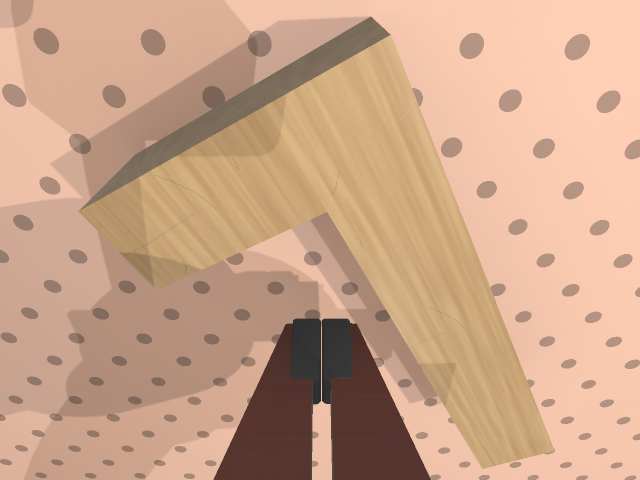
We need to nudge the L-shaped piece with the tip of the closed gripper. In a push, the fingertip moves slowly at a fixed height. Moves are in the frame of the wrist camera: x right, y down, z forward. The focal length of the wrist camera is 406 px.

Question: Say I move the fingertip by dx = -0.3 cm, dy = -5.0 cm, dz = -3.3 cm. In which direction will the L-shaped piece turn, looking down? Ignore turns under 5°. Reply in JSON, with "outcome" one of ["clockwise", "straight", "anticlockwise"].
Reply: {"outcome": "clockwise"}

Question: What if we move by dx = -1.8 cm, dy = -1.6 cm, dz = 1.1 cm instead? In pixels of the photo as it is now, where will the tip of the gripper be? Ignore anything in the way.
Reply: (257, 264)

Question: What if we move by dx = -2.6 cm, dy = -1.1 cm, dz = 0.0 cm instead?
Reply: (219, 287)

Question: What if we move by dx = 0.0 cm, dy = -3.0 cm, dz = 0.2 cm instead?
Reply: (321, 211)
